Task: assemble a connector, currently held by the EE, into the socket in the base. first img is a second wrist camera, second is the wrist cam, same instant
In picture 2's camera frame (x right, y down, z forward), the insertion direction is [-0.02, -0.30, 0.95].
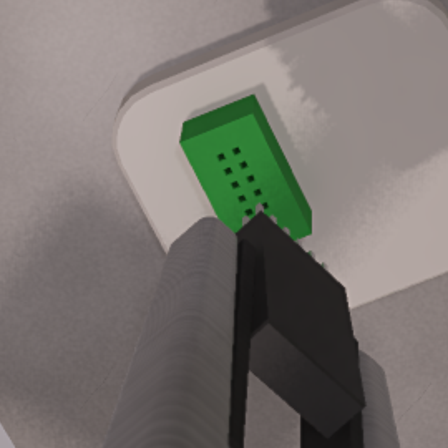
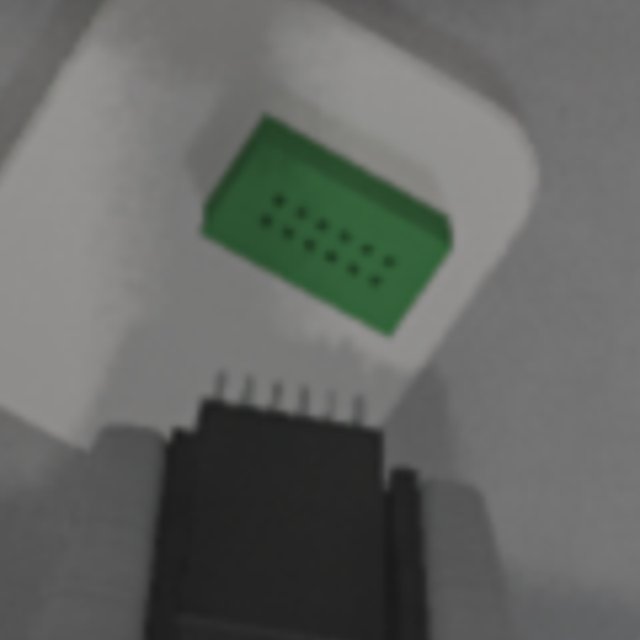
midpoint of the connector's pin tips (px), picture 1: [284, 241]
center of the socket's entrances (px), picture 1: [246, 189]
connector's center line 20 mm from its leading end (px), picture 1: [292, 319]
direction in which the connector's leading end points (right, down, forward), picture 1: [-0.08, -0.25, 0.97]
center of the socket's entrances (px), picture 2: [327, 241]
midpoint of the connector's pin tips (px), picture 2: [288, 398]
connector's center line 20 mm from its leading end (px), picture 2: [279, 547]
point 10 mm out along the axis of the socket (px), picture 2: [327, 291]
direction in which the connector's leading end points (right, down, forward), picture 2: [0.00, -0.38, 0.92]
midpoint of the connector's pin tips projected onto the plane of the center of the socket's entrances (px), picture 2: [292, 293]
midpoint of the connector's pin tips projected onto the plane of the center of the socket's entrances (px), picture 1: [286, 173]
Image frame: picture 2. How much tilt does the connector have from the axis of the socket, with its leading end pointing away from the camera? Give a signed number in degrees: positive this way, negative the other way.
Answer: -5
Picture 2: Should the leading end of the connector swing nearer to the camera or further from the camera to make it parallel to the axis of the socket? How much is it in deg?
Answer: further, 5°
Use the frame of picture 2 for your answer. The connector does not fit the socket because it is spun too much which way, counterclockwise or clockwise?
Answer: counterclockwise
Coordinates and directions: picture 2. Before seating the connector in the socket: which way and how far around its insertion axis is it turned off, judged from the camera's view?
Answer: counterclockwise 20°
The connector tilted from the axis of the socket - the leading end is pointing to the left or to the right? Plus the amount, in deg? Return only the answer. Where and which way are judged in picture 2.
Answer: right, 1°
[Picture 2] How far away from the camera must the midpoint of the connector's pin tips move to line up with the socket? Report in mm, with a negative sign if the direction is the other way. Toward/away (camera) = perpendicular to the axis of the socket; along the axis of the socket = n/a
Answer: -5.7
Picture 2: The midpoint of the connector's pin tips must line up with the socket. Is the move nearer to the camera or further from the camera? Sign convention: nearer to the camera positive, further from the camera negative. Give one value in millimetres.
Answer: 5.7
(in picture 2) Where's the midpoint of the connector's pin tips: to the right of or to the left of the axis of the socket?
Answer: left
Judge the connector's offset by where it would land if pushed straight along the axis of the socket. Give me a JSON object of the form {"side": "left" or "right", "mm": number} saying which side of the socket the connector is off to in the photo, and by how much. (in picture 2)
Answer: {"side": "left", "mm": 3.4}
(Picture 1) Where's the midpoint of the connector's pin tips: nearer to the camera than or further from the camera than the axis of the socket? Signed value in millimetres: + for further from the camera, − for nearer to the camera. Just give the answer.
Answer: -3.0
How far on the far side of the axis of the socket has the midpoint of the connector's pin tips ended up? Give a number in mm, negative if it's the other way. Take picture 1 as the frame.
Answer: -3.0
